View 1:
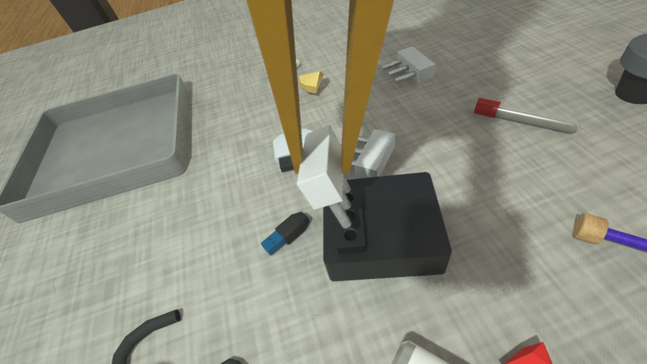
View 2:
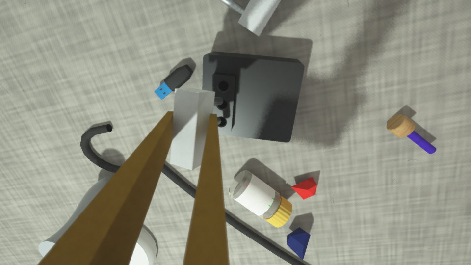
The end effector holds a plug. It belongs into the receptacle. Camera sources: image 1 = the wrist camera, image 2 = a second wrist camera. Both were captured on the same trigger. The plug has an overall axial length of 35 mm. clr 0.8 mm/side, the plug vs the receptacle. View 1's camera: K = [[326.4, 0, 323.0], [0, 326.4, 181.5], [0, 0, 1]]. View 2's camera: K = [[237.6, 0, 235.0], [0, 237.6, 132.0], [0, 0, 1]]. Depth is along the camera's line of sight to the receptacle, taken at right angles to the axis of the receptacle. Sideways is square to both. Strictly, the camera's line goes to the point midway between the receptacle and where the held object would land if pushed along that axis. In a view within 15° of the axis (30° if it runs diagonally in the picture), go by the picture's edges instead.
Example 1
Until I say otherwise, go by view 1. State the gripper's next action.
Swing the plug's tail end 16° right and 13° toward the camera, pivoting on its leading end. Shift the plug 5.2 mm away from the camera. Then guide it straight in.
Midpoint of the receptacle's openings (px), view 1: (348, 214)
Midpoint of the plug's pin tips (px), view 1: (346, 206)
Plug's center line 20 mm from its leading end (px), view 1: (329, 176)
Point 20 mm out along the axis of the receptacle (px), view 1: (345, 191)
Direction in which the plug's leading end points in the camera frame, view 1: [0.43, 0.71, 0.56]
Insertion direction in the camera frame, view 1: [0.15, 0.63, 0.76]
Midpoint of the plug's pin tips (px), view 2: (217, 120)
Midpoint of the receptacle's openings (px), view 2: (222, 104)
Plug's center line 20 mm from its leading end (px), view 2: (200, 125)
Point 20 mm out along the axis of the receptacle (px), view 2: (216, 115)
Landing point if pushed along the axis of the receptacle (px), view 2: (221, 112)
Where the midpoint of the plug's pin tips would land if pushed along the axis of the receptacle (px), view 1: (349, 223)
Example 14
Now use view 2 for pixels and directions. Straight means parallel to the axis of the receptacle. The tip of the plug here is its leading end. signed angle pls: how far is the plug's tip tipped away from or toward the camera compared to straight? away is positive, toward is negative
+3°
